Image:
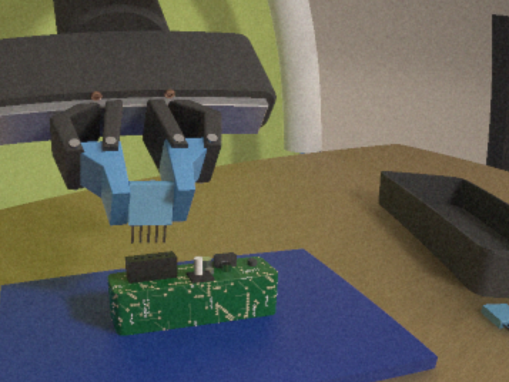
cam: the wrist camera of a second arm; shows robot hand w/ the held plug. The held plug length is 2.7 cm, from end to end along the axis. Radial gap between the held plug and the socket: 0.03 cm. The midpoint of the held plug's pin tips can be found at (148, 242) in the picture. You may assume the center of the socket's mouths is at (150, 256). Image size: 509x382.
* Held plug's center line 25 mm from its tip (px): (151, 187)
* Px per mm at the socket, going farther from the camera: 0.8
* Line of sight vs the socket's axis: 69.2°
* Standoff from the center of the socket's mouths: 6.4 mm
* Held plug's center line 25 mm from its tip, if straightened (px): (144, 186)
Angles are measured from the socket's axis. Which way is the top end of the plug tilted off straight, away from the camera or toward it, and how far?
Toward the camera, 4.0 degrees
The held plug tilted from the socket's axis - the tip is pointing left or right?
Left
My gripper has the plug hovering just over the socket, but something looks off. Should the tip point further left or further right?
Further right.
